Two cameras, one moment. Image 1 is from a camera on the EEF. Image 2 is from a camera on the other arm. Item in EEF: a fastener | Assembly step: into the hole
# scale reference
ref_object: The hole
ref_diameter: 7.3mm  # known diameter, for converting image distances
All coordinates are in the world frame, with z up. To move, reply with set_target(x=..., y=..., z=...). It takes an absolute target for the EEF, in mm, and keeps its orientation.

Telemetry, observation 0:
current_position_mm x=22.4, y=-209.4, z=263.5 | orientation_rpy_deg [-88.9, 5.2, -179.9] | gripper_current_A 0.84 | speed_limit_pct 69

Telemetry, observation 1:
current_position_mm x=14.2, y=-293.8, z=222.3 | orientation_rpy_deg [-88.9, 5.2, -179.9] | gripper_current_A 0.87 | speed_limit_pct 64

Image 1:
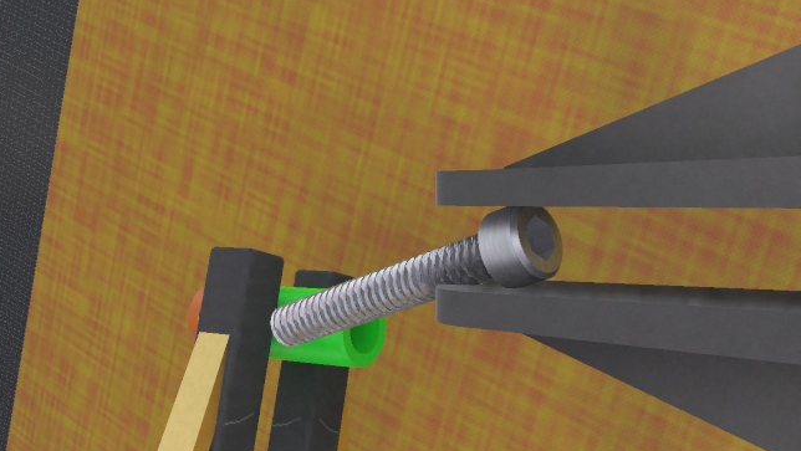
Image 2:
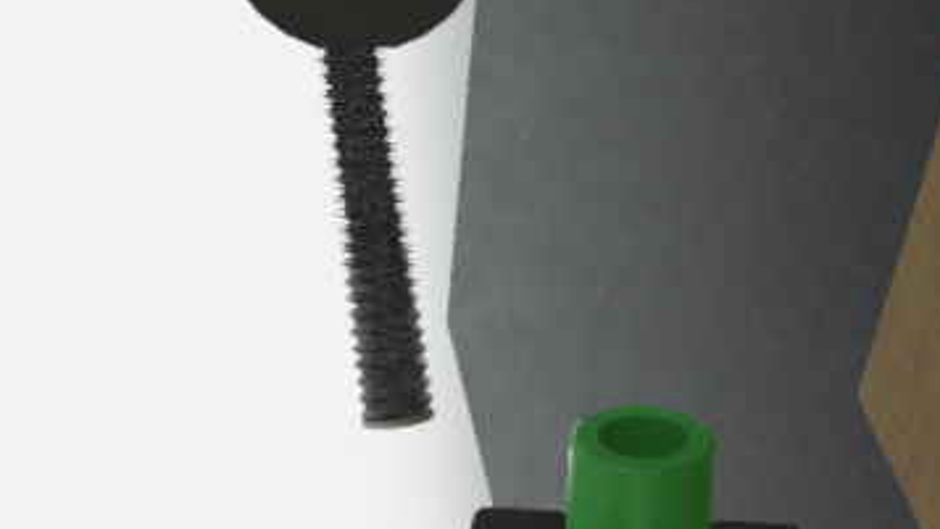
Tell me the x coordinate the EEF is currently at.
14.2
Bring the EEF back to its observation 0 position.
set_target(x=22.4, y=-209.4, z=263.5)
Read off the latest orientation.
[-88.9, 5.2, -179.9]
